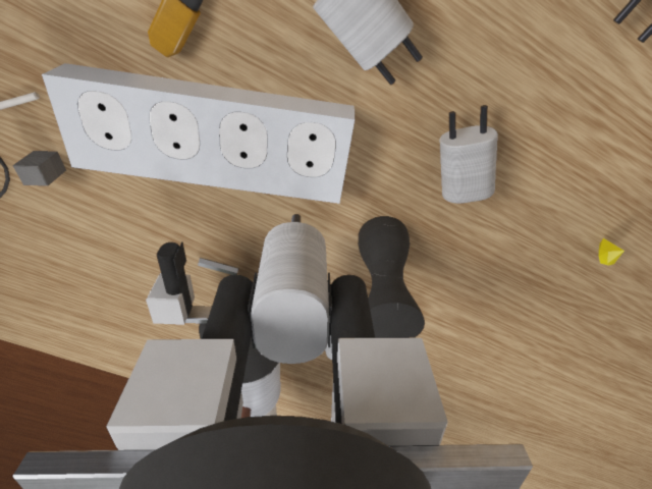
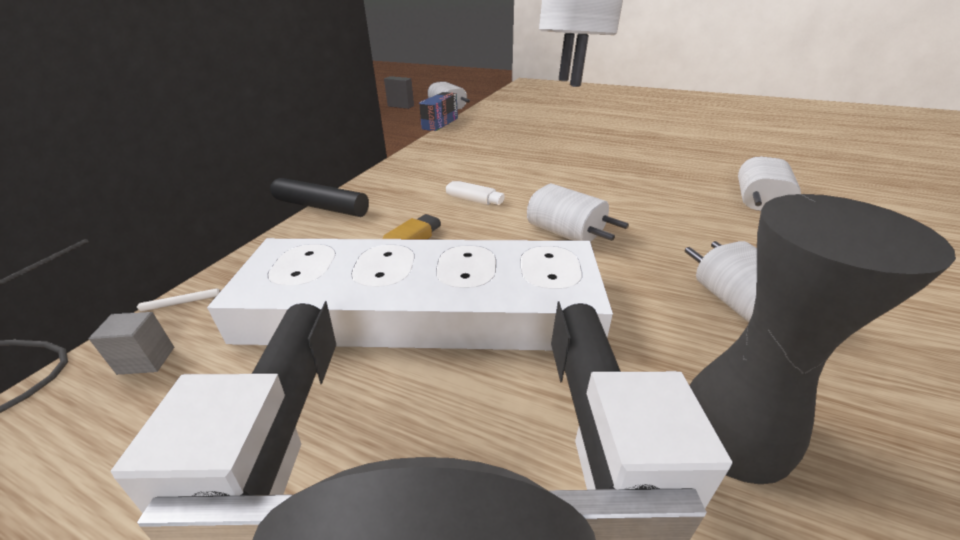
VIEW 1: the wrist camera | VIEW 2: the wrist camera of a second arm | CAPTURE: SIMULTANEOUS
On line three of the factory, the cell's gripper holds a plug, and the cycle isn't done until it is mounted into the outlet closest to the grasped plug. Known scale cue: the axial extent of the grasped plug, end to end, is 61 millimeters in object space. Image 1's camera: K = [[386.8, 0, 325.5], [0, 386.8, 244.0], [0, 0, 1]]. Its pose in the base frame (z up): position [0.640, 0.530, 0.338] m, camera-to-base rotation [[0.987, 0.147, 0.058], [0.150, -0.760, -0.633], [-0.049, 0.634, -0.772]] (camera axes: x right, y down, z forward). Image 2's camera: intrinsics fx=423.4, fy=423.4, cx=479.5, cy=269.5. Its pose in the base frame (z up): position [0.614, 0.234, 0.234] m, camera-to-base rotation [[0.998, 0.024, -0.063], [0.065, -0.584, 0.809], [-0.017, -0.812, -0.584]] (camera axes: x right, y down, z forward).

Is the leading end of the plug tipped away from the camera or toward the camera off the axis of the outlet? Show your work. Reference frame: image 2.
If it were straight, the plug would be seen about 78° from end-on
It's seen about 85° from end-on
Its tail end leans 85 - 78 = 7° away from the camera, so its leading end points toward the camera
=> toward
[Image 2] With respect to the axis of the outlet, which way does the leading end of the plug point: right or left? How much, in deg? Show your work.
Leading end at [568, 83]
20 mm back along its center line: [577, 25]
If it were straight, that would be at [574, 26]
The difference has a component of 2.5 px right
At about 2.73 px/mm, that's 2.5 / 2.73 = 0.9 mm
Its tail end leans asin(0.9 / 20) = 3° that way, so its leading end points left
=> left, 3 deg
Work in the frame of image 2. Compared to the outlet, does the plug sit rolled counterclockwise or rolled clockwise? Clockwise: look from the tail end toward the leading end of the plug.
counterclockwise
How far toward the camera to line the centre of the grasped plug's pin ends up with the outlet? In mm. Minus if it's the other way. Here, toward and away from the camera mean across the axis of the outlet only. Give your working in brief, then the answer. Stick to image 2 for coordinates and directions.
Image 2: leading end at [568, 83], outlet at [550, 265]
Image 1: leading end at [296, 234], outlet at [311, 151]
Let g be the gap along the axis, d the offset away from image 2's camera, and s the offset to the right in image 2
s ≈ 0.1 mm
In image 2 it looks 72.9 mm out along the axis: 0.82 g + 0.57 d = 72.9
In image 1 it looks 39.0 mm out along the axis: 0.44 g - 0.89 d + 0.08 s = 39.0
Solving: g = 88.8 mm, d = 0.1 mm
=> +0.1
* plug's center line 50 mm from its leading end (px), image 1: [292, 307]
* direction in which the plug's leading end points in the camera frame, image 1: [-0.03, -0.55, 0.83]
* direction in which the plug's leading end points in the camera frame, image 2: [-0.05, 0.87, 0.49]
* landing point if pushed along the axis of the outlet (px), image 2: [550, 265]
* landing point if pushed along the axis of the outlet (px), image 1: [311, 150]
